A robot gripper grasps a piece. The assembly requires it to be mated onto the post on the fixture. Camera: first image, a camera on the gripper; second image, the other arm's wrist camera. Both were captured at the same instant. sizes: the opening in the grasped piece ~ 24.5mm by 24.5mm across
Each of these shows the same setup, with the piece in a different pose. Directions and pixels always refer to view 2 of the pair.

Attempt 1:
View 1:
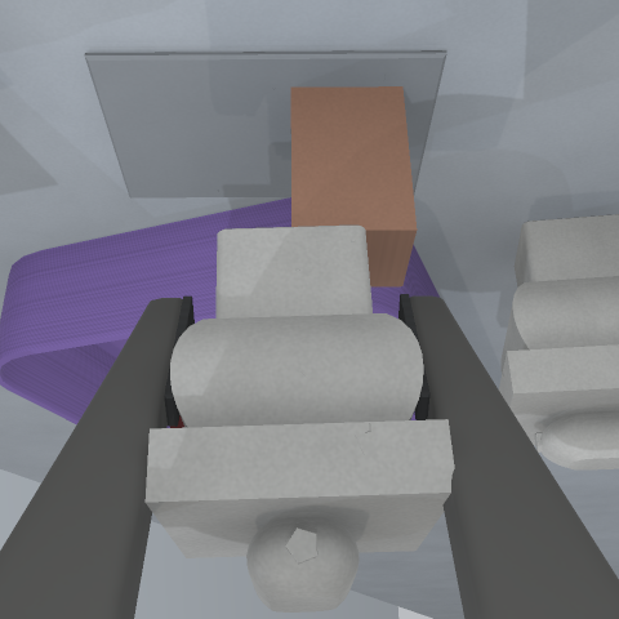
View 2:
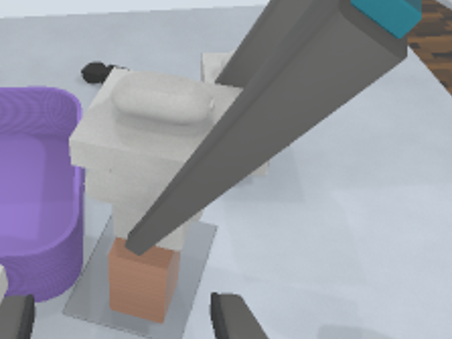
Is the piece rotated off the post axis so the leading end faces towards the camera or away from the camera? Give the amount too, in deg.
1 degree away

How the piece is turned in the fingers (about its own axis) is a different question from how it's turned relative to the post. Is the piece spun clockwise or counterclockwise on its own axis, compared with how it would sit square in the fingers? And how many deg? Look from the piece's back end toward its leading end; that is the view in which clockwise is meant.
0 degrees

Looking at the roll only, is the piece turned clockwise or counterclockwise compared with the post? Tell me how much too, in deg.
0 degrees

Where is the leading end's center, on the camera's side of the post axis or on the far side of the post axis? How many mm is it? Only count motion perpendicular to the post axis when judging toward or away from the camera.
12 mm to the far side

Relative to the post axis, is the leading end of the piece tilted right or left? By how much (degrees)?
0 degrees
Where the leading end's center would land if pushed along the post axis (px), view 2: (156, 220)
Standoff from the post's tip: 1 mm

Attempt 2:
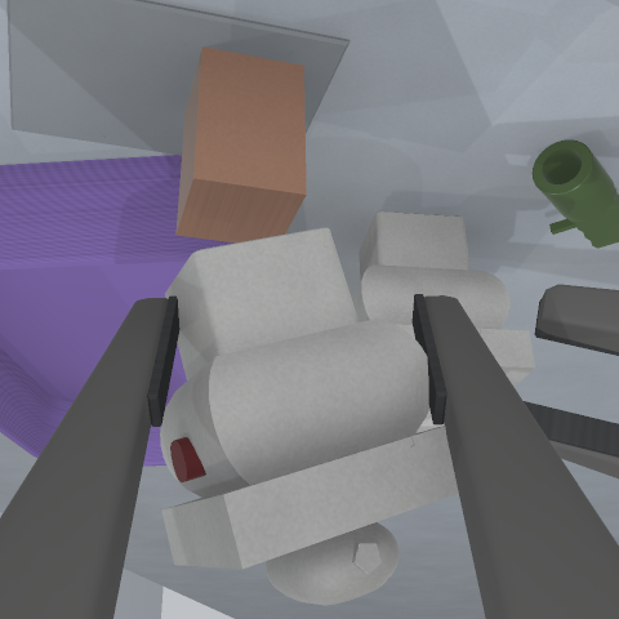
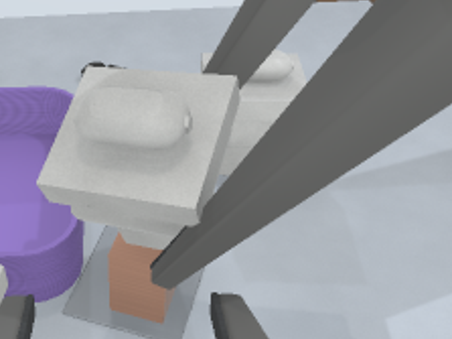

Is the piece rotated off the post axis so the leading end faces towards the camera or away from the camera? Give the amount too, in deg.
17 degrees away

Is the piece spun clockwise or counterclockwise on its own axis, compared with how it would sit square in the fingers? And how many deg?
20 degrees clockwise

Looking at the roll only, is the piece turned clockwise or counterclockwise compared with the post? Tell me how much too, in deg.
2 degrees clockwise

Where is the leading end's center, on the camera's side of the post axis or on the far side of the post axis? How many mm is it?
2 mm to the camera's side

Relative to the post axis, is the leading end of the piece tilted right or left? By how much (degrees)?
13 degrees right
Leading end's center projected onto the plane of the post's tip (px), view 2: (167, 245)
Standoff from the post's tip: 16 mm

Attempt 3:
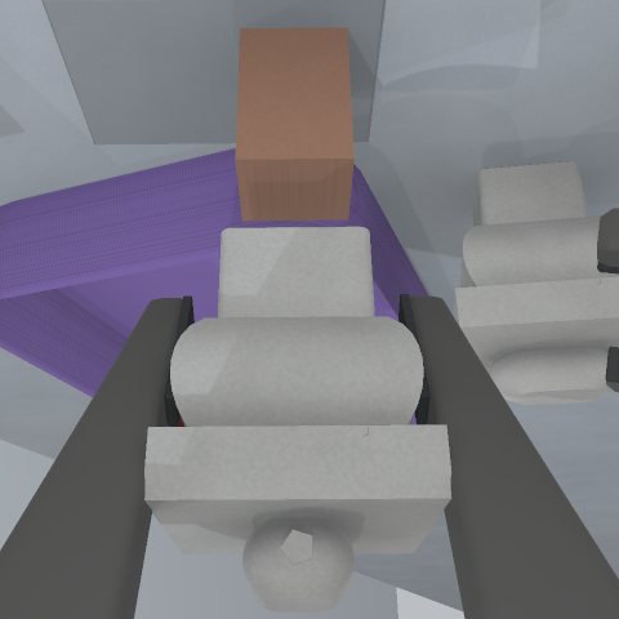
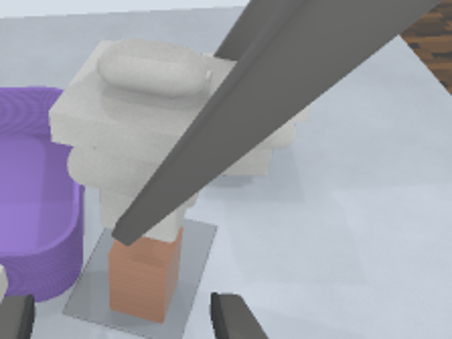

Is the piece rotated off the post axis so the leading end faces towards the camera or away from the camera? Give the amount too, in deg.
0 degrees

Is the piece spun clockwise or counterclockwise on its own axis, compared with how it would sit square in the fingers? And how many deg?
0 degrees

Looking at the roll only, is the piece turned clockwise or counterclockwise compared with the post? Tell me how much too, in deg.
0 degrees

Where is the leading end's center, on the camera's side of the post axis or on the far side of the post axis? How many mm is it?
0 mm

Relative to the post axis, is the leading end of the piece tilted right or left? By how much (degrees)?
0 degrees
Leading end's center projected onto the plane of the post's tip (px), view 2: (146, 240)
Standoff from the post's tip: 17 mm

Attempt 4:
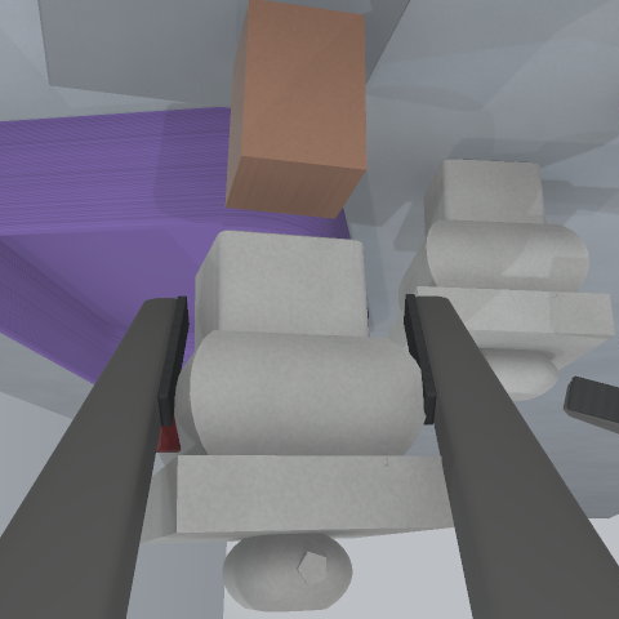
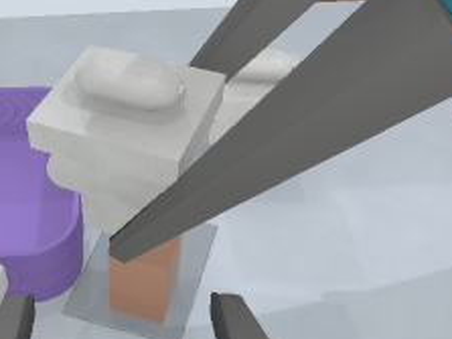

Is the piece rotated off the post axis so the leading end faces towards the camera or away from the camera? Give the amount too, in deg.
3 degrees away

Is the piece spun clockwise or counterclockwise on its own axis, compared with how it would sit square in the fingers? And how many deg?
17 degrees clockwise

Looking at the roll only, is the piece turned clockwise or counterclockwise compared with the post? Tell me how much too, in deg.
5 degrees clockwise

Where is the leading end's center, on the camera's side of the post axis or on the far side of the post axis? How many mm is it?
4 mm to the far side

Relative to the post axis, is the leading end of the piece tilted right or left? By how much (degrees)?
1 degree right
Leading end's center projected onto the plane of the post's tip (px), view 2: (130, 233)
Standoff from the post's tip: 13 mm
